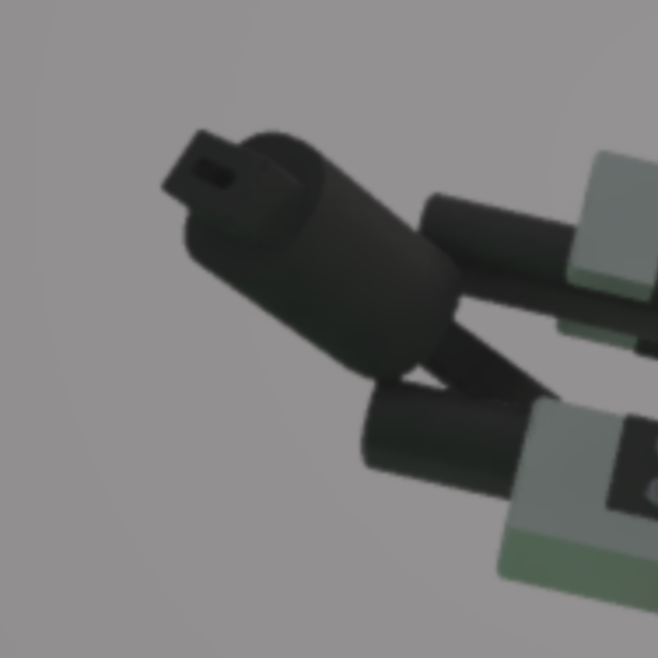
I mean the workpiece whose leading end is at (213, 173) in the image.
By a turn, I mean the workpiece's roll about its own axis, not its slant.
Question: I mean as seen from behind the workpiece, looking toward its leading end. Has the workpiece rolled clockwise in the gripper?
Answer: No

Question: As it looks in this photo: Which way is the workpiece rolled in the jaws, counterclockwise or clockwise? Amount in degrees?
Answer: 21.7 deg clockwise
